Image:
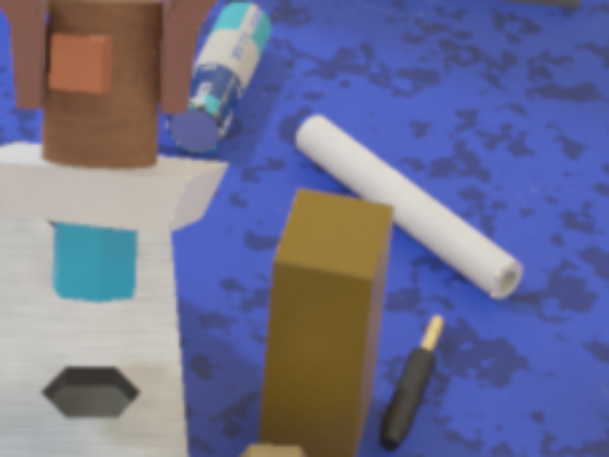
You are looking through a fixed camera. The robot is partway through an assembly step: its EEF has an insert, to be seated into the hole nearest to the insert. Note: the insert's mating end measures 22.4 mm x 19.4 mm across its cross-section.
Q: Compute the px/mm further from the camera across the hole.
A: 2.4
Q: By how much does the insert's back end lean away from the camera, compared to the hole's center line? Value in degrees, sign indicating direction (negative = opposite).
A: 22
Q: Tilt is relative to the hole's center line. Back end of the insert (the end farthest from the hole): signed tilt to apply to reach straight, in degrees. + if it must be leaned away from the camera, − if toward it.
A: -22°
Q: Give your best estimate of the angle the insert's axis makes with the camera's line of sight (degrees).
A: 78
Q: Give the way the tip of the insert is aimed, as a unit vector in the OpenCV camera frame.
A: [-0.05, 0.99, 0.09]
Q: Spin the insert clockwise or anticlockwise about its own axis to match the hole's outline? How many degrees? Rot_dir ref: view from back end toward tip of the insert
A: 24 degrees anticlockwise
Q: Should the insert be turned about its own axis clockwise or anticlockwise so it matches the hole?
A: Anticlockwise
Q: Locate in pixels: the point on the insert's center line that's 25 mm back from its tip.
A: [97, 194]
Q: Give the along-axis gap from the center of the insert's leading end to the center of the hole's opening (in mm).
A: 26
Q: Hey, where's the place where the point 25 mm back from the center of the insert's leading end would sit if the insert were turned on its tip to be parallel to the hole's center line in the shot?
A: [95, 208]
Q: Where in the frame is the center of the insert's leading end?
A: [93, 293]
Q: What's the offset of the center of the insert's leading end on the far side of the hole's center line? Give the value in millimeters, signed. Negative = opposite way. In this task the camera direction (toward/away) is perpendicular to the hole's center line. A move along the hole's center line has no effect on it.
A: 6
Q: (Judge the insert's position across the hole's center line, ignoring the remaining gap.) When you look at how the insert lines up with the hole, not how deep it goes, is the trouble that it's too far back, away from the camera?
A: Yes
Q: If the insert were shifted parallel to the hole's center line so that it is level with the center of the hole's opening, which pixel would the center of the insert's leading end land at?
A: [90, 377]
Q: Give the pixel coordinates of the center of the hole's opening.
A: [91, 392]
